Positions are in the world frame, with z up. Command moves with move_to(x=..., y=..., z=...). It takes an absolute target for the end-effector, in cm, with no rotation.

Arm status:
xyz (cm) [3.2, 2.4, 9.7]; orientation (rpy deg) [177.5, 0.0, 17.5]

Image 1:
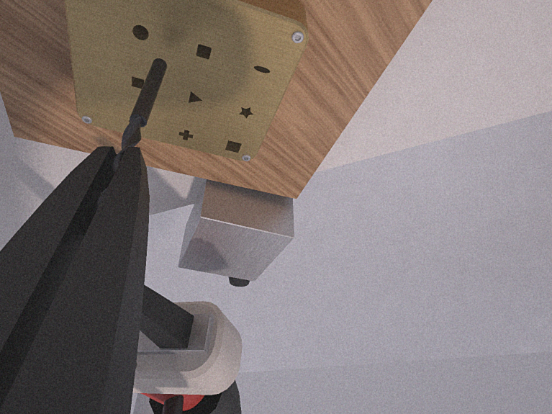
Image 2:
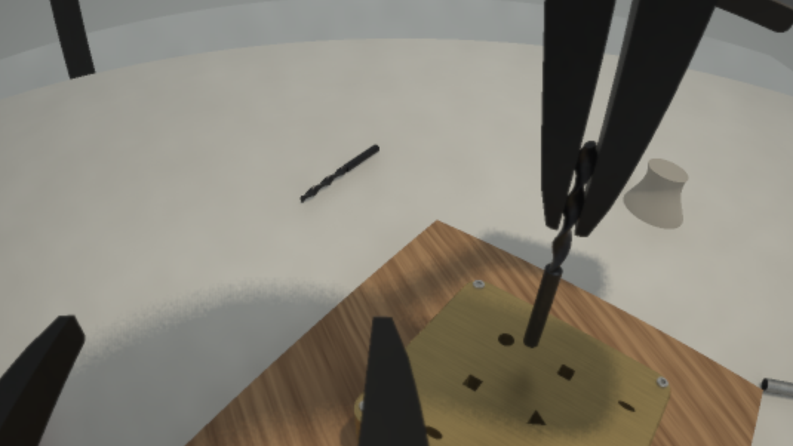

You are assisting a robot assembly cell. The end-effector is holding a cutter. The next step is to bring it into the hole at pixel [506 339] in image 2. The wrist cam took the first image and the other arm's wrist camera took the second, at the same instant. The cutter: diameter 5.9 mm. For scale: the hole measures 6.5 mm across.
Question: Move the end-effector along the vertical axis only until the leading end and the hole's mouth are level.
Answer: move_to(x=3.2, y=2.4, z=8.7)
